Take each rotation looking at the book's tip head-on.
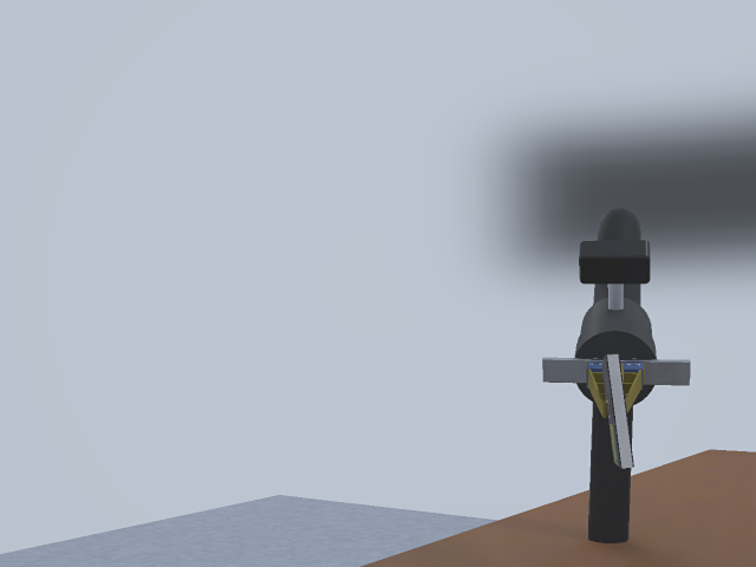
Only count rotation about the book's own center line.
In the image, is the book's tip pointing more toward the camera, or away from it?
toward

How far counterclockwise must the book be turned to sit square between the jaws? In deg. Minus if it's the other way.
-7

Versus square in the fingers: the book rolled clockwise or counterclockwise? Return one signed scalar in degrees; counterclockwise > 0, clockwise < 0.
7
